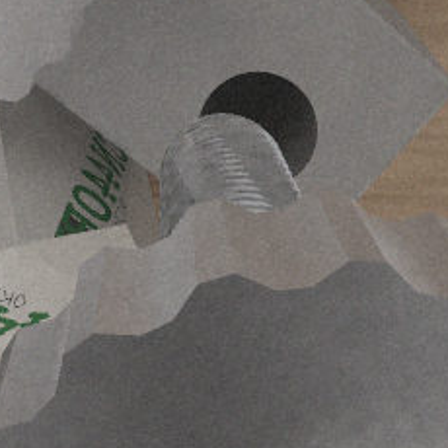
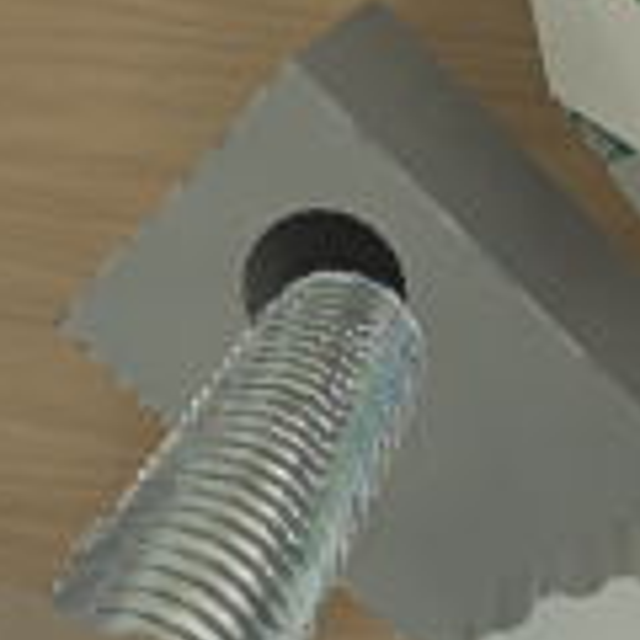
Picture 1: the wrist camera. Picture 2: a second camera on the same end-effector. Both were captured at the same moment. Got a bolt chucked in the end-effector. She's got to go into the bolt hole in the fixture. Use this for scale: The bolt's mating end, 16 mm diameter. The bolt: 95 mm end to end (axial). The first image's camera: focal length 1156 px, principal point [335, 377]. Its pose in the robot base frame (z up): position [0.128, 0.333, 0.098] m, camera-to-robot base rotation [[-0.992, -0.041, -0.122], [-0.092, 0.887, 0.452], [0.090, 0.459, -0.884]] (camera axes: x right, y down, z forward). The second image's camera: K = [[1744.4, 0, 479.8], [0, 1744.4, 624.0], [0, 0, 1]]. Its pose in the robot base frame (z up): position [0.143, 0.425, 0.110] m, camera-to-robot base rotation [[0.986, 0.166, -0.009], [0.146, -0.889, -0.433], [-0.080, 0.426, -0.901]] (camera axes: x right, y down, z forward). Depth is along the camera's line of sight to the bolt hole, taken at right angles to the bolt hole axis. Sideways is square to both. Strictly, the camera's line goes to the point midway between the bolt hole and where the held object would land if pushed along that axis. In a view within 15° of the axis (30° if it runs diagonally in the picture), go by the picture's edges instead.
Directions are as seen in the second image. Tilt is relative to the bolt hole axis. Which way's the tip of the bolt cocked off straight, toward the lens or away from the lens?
Toward
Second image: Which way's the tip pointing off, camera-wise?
Toward the camera.
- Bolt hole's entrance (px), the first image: [257, 132]
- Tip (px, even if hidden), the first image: [223, 174]
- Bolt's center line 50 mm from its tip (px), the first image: [254, 315]
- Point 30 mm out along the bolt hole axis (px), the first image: [266, 201]
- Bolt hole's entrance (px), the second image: [324, 292]
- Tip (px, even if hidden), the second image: [343, 352]
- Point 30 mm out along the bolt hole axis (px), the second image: [267, 382]
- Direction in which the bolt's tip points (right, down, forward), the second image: [0.13, -0.48, 0.87]
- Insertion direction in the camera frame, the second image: [0.08, -0.43, 0.90]
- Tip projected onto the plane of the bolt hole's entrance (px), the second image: [372, 297]
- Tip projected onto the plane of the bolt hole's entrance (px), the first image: [222, 132]
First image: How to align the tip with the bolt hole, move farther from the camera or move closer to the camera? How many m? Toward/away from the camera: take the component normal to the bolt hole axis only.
Farther, 0.0002 m
